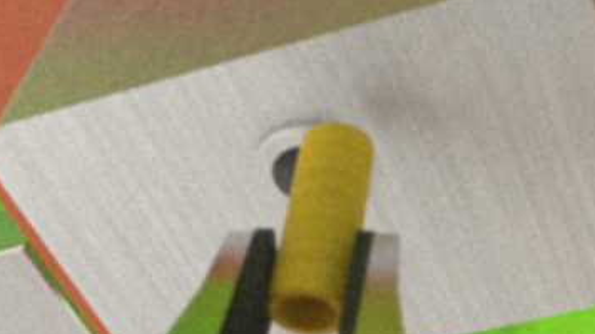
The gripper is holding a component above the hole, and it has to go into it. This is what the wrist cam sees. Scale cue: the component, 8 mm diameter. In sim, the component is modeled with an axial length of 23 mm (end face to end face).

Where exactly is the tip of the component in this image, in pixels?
x=338, y=148
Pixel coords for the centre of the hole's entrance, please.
x=307, y=175
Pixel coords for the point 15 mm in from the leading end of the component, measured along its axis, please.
x=318, y=254
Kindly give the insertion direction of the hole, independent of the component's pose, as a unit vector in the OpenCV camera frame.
[0.02, -0.64, 0.77]
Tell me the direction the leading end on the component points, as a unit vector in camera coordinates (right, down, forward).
[0.05, -0.76, 0.65]
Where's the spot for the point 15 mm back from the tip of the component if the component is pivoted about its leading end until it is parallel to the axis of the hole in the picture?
x=319, y=236
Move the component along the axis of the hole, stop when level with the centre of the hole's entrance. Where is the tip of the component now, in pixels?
x=343, y=120
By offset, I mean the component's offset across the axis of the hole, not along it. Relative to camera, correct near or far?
Far
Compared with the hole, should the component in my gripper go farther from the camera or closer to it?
It should go farther from the camera.
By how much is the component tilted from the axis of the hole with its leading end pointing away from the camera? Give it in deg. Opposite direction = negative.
-9
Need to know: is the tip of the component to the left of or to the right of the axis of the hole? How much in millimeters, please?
2.6 mm right
